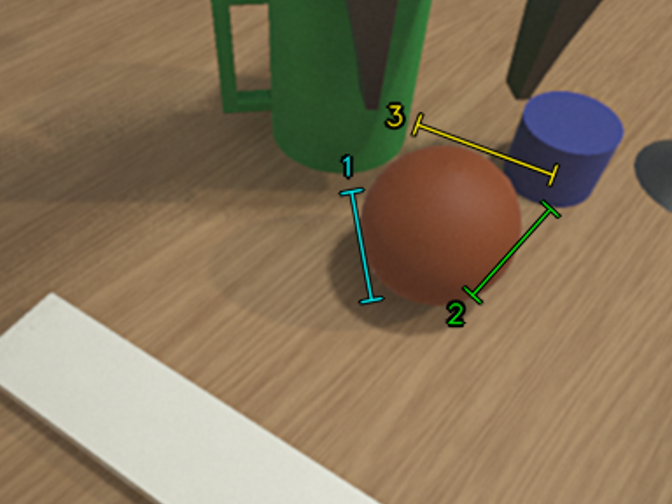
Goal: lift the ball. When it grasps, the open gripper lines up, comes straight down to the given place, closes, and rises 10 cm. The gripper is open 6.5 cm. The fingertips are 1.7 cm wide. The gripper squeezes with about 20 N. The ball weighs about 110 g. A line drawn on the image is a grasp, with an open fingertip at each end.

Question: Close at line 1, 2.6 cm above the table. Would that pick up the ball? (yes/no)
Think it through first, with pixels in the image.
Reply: Open fingertips: [351, 191] and [371, 300]
Way in: clear.
The fingers overlap it by 3.3 cm from their tips.
They only catch its edge, so the first finger pushes it aside.
Answer: no
